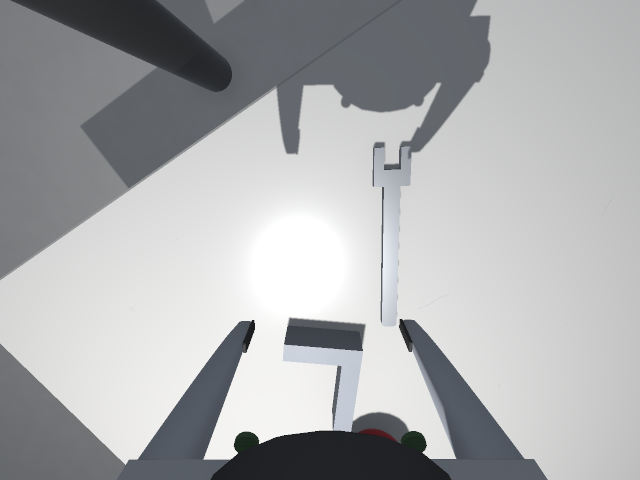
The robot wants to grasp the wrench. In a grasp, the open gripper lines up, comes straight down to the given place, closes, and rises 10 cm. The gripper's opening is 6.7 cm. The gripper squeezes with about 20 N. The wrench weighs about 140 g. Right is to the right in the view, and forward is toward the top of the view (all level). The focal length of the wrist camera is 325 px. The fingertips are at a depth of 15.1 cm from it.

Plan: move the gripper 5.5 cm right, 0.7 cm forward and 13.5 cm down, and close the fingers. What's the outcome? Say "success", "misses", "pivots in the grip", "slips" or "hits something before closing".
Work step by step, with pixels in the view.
Open fingertips: (350, 232) and (429, 231)
Their height above the table: 0.2 cm
Way in: clear.
The fingers overlap it by 0.6 cm from their tips.
Width at the pads: 1.2 cm
Once gripped, the pads press on it head-on.
Weight: about 140 g
Center of mass: (390, 234), 0.2 cm horizontally from the middle of where it's gripped
The pads can hold that.
Answer: success
